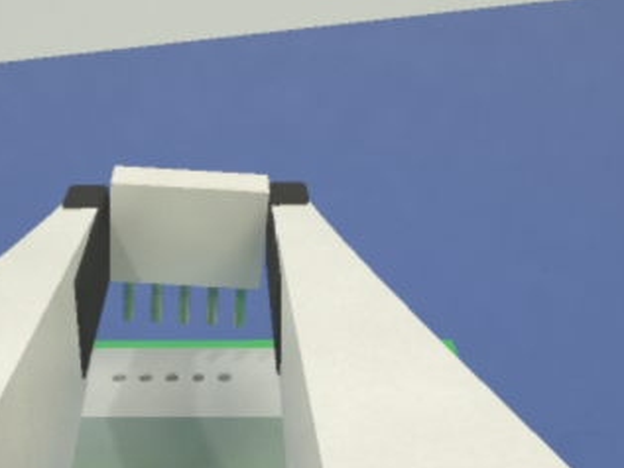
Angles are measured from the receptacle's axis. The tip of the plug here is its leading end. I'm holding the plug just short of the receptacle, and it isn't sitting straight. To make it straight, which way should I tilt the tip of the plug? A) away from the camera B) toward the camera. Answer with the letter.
B
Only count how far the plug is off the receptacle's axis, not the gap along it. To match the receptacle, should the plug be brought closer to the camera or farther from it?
Farther
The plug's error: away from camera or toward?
Toward the camera.
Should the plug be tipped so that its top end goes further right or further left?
left
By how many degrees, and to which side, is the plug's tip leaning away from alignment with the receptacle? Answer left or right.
4 degrees, left
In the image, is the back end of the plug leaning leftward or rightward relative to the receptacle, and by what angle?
Rightward, 4°
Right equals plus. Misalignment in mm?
3 mm
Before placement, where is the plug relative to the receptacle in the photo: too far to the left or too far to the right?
It's too far to the right.
